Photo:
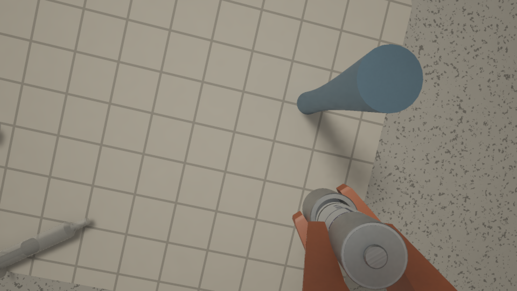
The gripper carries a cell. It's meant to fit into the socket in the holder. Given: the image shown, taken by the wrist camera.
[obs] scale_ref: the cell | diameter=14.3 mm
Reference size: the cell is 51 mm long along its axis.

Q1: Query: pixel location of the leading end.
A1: [335, 221]

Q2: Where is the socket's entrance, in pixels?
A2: [334, 217]

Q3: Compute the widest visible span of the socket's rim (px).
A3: 39 px

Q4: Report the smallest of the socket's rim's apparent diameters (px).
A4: 38 px

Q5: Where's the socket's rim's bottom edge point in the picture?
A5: [334, 237]

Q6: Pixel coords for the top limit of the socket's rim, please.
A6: [334, 198]

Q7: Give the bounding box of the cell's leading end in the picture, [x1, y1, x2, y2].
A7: [315, 202, 355, 241]

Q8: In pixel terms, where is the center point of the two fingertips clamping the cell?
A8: [347, 230]

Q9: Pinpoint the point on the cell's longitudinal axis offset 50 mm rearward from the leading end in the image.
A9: [374, 255]

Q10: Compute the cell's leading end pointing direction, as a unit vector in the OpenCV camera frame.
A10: [0.06, 0.08, 0.99]

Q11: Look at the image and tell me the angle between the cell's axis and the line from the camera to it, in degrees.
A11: 12.1°

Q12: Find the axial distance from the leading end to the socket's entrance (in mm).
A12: 9 mm

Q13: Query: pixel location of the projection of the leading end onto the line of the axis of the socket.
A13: [340, 221]

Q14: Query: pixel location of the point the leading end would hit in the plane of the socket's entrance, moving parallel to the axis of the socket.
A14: [330, 217]

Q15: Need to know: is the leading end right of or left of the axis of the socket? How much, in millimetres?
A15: left, 2 mm

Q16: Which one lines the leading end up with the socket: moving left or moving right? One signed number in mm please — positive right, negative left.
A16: 2

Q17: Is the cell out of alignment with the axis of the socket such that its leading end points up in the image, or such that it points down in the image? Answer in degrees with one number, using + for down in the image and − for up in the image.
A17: 1.9

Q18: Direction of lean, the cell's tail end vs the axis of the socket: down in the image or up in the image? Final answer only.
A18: up

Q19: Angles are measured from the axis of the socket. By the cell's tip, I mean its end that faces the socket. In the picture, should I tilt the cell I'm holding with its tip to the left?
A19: Yes

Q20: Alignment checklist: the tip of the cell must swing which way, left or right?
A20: left

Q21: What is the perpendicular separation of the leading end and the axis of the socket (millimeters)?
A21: 2 mm
